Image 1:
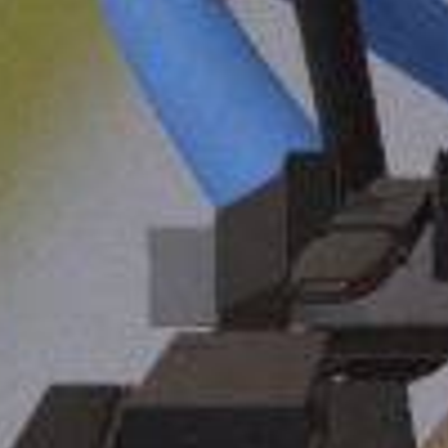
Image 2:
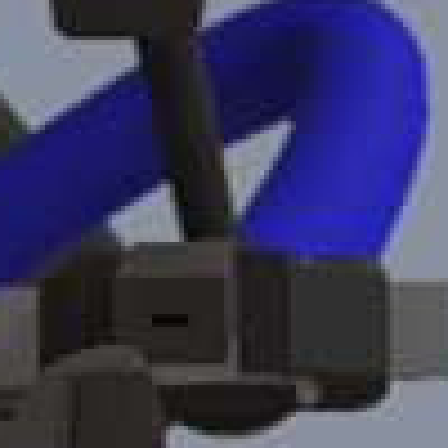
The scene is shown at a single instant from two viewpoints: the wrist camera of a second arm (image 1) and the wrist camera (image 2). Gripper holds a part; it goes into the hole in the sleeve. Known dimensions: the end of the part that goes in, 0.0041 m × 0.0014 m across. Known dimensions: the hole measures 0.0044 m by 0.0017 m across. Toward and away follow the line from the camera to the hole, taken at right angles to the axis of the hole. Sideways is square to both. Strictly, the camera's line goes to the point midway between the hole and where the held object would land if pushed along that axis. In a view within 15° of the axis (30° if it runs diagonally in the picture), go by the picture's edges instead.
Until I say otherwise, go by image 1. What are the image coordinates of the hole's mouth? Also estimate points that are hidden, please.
(255, 394)
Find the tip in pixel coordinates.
(319, 297)
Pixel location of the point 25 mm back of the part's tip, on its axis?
(355, 255)
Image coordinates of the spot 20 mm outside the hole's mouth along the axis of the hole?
(280, 341)
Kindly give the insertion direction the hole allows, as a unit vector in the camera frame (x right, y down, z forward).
[-0.02, 0.26, -0.97]
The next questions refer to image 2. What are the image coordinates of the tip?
(118, 351)
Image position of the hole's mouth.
(170, 320)
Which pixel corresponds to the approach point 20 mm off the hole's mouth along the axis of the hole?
(156, 357)
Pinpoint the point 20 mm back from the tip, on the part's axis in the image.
(79, 401)
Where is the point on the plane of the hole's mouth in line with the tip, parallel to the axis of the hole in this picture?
(142, 299)
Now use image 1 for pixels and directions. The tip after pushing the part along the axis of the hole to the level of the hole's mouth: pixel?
(291, 365)
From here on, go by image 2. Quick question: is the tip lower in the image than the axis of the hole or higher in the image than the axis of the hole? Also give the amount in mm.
2.5 mm higher
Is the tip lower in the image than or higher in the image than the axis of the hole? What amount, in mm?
2.5 mm higher
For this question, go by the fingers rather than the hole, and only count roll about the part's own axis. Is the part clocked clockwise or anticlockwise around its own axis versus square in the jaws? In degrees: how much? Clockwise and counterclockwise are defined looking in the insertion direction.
0 deg
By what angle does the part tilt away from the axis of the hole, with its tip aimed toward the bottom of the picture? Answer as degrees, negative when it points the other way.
-1
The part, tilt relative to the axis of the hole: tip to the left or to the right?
Right
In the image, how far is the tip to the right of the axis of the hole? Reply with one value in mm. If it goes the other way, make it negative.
-3.3
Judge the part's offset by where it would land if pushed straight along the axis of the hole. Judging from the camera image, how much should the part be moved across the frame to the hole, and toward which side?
3.3 mm toward the right
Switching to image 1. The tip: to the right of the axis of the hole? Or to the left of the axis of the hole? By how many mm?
1.8 mm right
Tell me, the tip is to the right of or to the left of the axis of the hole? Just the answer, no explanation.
Right
